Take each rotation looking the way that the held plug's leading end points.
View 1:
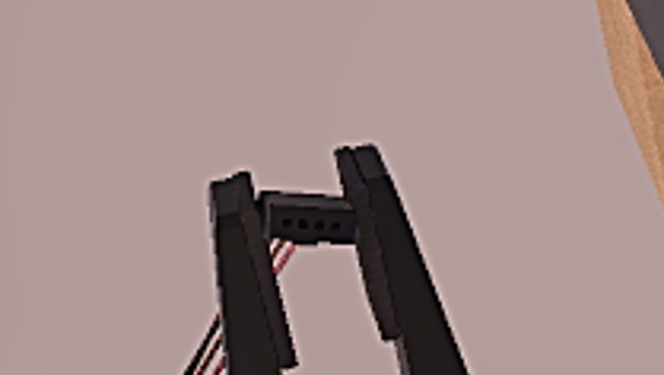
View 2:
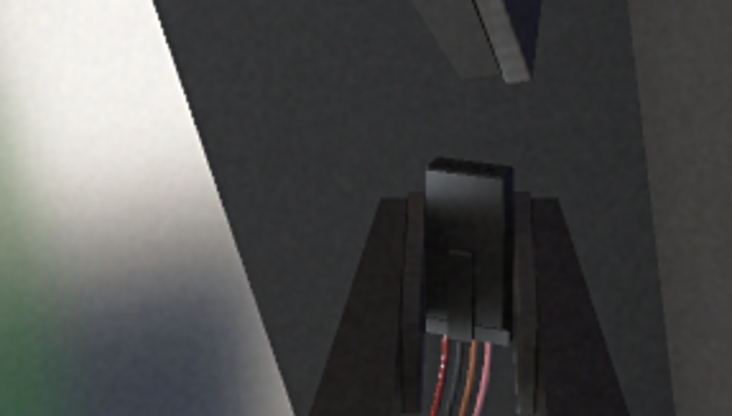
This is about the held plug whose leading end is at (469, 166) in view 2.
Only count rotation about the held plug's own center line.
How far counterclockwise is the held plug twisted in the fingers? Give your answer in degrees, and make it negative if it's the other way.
18
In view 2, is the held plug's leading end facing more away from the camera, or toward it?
toward
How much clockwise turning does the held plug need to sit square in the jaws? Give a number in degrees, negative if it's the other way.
18
